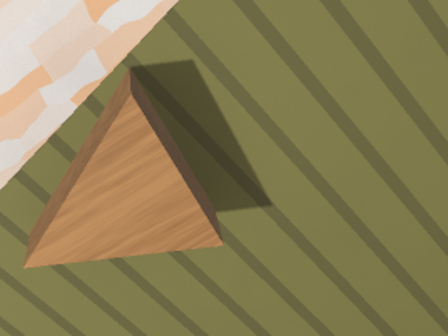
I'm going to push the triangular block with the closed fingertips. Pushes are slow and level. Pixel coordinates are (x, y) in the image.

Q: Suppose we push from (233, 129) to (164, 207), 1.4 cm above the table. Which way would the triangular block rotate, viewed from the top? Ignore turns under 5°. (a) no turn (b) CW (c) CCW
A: b
